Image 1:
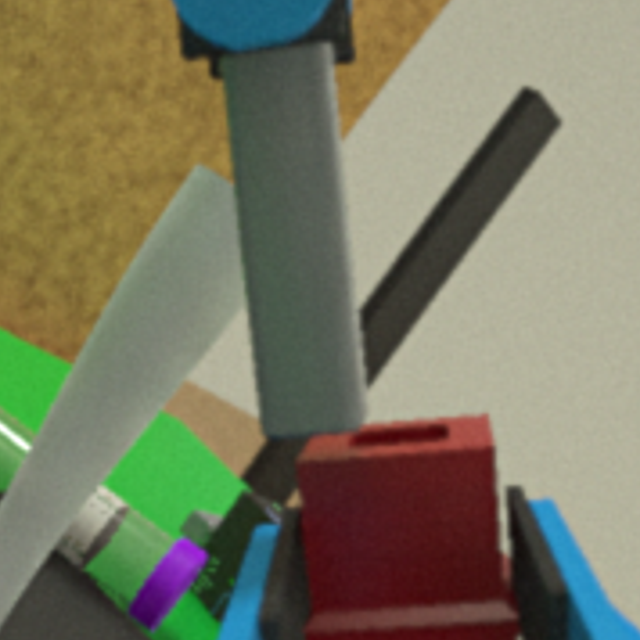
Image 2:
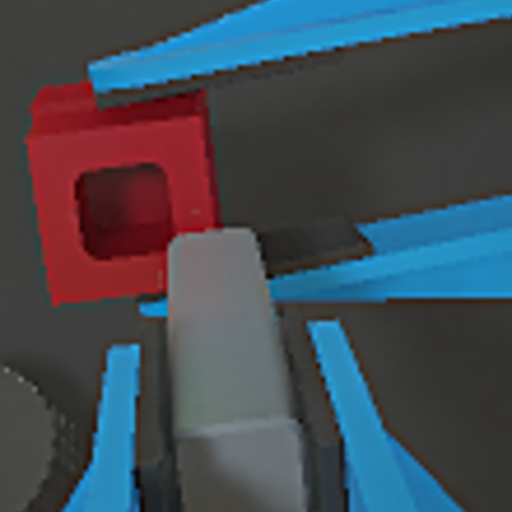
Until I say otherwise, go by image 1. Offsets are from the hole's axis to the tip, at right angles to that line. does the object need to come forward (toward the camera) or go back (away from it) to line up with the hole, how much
back, 11 mm
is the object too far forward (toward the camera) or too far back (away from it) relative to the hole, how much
too far forward, 11 mm
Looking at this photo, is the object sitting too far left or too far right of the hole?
It's sitting too far left.
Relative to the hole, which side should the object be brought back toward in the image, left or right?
Right
